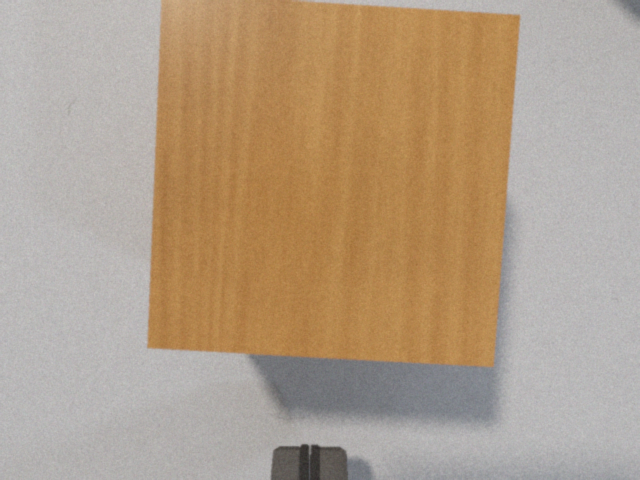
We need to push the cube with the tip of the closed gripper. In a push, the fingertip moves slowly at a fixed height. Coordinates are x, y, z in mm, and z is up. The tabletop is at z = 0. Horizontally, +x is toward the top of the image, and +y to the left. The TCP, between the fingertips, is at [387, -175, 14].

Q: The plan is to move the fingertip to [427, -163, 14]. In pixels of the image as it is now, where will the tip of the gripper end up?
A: [246, 263]

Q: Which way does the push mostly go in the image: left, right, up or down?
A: up

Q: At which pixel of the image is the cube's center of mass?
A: [327, 189]

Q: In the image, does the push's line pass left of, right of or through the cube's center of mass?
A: Left of it

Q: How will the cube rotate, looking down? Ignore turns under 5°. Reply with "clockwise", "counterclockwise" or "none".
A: clockwise
